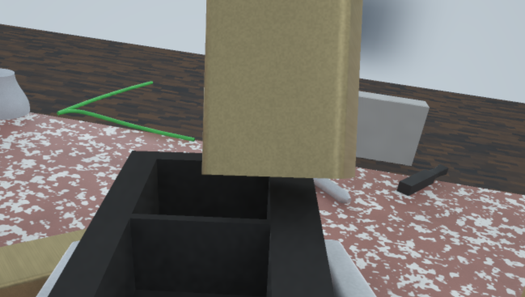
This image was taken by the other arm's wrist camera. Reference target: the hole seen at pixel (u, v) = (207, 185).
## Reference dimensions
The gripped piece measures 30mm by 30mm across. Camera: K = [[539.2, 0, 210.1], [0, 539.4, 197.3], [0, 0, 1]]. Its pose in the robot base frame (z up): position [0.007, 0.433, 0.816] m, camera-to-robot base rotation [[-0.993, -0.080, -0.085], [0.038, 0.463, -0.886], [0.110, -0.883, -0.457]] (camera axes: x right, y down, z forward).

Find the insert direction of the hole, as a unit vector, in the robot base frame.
[-0.11, 0.00, -0.99]
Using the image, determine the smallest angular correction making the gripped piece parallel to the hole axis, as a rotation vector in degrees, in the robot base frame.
[-24, 3, 3]
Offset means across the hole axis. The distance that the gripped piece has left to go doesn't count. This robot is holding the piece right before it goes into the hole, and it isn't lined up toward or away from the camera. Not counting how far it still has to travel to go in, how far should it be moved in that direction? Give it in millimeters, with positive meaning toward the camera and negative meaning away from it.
-9.8 mm
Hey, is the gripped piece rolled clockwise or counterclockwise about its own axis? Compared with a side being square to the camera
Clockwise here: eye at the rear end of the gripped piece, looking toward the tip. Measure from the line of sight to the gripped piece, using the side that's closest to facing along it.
Clockwise
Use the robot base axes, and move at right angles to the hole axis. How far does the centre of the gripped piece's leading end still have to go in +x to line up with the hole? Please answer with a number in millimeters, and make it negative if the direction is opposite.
16.9
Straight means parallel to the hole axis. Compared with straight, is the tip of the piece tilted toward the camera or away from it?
The tip is tilted 24° toward the camera.
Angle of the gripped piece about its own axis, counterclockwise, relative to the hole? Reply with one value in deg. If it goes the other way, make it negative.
-15
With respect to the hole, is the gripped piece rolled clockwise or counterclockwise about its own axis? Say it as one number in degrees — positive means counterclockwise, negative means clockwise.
-15
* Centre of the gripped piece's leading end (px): [282, 175]
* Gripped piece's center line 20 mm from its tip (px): [286, 87]
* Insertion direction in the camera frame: [0.00, 0.89, 0.46]
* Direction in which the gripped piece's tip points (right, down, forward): [-0.03, 1.00, 0.06]
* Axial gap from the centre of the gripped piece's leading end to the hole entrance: 7.9 mm
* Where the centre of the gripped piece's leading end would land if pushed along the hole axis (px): [280, 206]
